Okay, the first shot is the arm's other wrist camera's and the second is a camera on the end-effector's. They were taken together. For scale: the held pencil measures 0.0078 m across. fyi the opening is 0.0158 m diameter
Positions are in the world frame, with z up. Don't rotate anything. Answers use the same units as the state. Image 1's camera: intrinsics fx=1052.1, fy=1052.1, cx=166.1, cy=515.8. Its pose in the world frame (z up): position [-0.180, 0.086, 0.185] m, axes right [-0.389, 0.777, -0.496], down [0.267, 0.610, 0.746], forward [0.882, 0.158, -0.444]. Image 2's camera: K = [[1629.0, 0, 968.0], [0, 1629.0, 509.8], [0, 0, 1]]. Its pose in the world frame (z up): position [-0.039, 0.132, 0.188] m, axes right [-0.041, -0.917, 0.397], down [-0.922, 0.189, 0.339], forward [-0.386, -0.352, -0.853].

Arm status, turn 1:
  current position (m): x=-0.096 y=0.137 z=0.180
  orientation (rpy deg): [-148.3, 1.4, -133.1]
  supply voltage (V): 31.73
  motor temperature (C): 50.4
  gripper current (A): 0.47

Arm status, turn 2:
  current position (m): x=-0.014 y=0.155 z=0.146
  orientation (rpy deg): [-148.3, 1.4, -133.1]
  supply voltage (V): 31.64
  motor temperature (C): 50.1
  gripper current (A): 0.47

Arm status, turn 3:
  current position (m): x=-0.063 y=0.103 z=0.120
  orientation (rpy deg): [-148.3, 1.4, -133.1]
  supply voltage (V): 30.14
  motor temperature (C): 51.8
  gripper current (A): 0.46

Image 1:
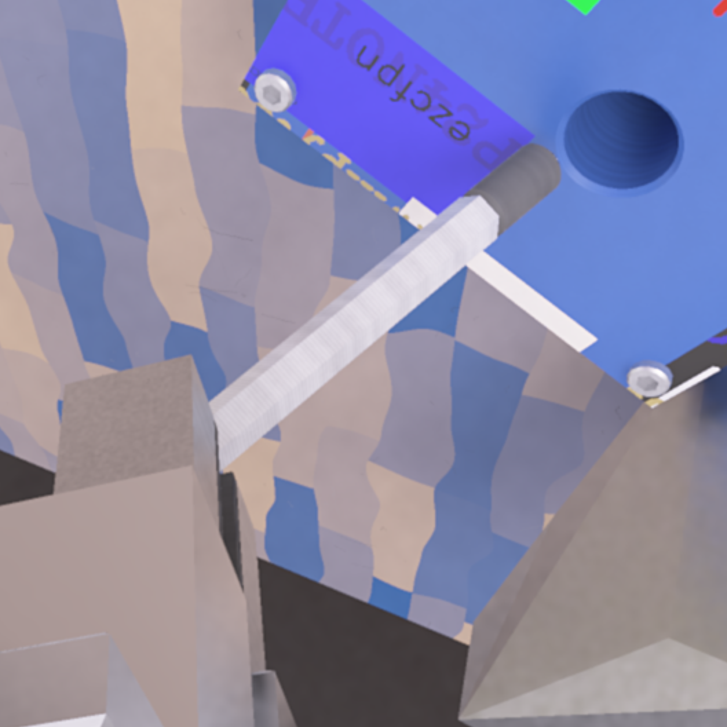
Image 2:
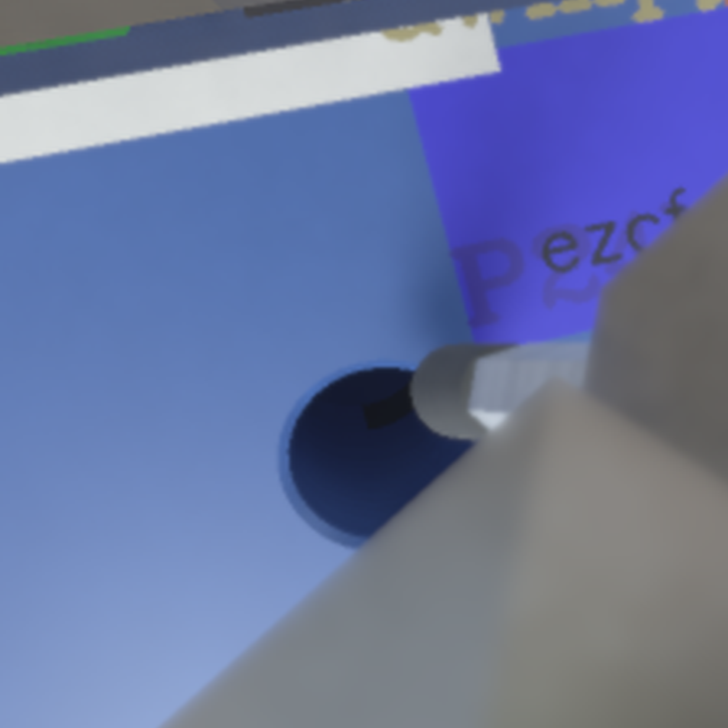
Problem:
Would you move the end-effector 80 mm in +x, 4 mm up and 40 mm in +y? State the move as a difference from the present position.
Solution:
x=0.080 y=0.040 z=0.004
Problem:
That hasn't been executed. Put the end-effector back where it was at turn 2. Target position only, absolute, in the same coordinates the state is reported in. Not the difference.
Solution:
x=-0.014 y=0.155 z=0.146
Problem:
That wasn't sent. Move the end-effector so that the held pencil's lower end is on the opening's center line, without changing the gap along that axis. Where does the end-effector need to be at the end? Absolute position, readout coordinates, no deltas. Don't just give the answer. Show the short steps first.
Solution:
Now at x=-0.063 y=0.103 z=0.120
Move by x=-0.007 y=0.006 z=0.000
x: -0.063 - 0.007 = -0.070
y: 0.103 + 0.006 = 0.109
z: 0.120 + 0.000 = 0.120
=> x=-0.070 y=0.109 z=0.120
